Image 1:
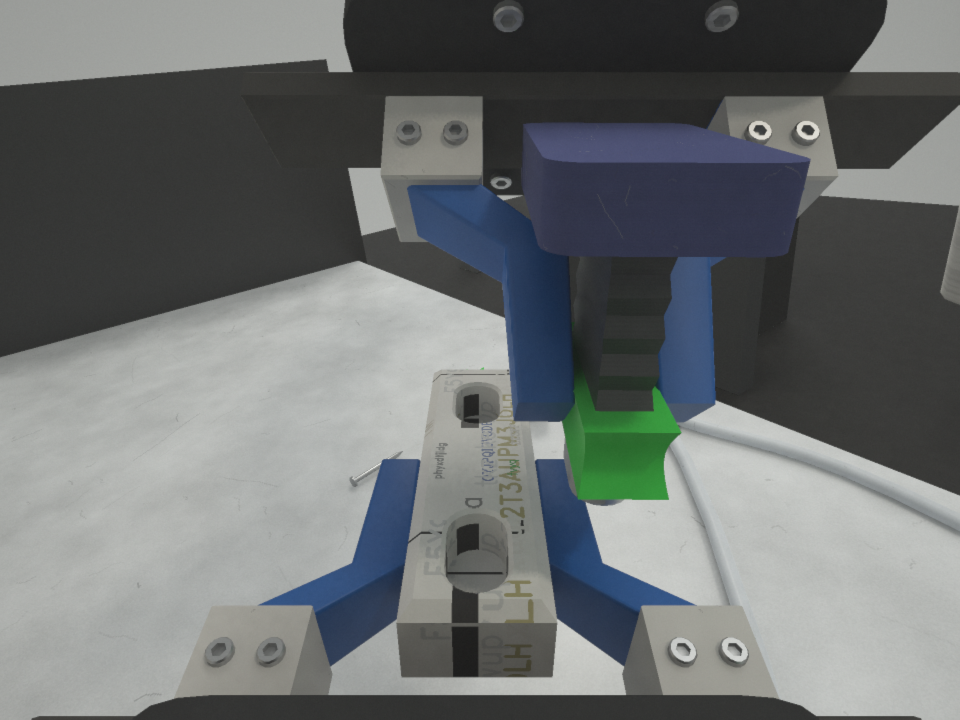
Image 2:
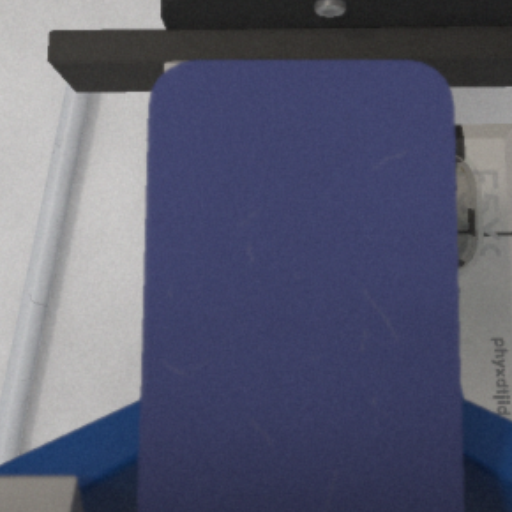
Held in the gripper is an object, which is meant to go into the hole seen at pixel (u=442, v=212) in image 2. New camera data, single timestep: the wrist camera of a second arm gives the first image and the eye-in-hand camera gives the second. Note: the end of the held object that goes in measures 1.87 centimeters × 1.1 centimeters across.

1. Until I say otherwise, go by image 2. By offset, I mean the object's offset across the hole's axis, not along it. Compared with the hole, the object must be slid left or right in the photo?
Right
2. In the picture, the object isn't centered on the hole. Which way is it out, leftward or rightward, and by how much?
Leftward, 21.7 mm
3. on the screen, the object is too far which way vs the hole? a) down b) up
a
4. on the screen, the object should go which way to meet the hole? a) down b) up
b
